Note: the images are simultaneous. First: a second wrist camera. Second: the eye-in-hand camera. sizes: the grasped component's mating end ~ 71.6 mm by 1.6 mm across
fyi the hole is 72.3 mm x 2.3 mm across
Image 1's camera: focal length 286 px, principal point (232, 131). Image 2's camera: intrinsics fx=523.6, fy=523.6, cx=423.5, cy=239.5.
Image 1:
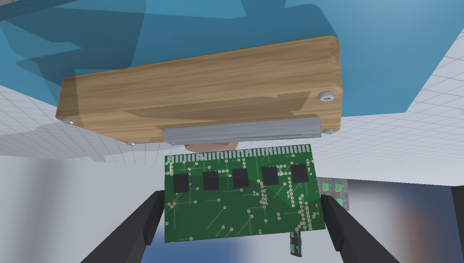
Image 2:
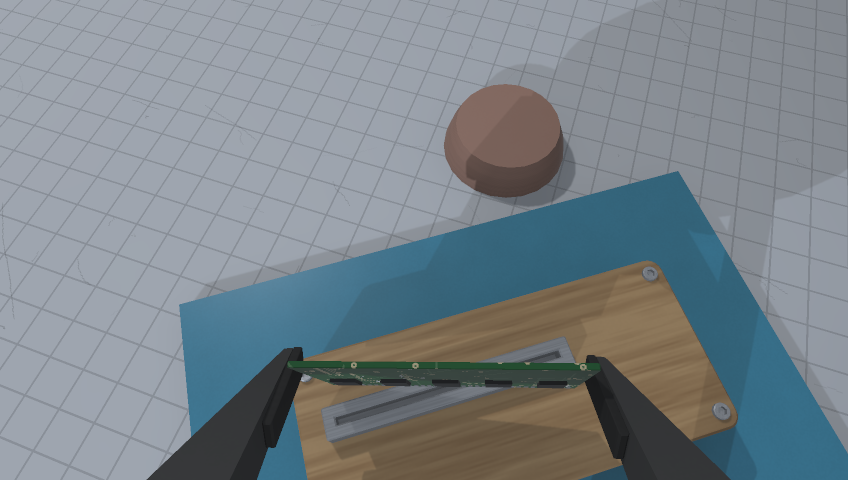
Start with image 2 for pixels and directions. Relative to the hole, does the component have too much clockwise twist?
Yes.
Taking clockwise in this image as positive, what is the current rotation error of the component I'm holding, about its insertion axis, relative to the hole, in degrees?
+18°
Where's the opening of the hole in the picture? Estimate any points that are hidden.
(450, 386)
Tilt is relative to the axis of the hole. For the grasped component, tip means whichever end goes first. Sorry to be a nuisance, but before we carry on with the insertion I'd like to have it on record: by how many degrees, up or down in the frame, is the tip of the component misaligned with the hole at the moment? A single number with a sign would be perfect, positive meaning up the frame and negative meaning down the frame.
+4°
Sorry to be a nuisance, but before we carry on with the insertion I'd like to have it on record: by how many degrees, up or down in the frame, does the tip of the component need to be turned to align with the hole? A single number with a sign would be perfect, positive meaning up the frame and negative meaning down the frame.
-4°
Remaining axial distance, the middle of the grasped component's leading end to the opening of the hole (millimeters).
5 mm
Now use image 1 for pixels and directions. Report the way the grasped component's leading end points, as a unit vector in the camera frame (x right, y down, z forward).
[-0.08, -0.93, 0.35]
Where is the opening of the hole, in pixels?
(237, 139)
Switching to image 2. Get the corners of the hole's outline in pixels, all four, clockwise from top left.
(337, 416), (556, 350), (559, 357), (339, 424)
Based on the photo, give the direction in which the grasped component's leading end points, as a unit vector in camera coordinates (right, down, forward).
[0.12, 0.36, 0.92]
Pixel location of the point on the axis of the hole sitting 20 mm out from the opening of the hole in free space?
(453, 372)
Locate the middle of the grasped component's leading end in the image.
(451, 383)
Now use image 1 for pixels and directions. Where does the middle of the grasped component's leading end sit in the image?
(237, 150)
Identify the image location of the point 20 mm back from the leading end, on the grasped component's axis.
(241, 191)
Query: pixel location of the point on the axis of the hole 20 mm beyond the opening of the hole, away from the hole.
(236, 180)
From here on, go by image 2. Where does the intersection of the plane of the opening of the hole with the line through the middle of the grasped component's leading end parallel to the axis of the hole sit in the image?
(450, 387)
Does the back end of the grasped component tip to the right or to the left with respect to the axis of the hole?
Left
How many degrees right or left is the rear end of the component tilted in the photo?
6° left.
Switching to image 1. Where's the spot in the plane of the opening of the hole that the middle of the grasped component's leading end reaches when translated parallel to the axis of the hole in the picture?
(237, 139)
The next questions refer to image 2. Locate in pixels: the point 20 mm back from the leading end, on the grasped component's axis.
(445, 375)
